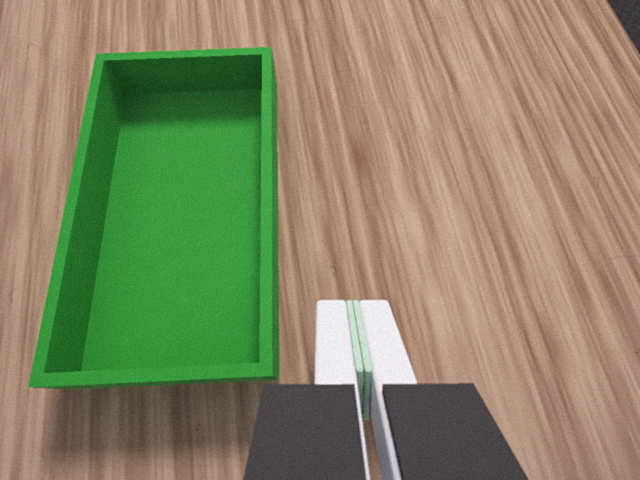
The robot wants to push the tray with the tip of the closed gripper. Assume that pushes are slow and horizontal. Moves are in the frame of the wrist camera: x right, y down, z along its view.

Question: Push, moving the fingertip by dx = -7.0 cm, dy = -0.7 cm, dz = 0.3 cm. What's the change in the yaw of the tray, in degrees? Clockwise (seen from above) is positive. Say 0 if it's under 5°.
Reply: 33
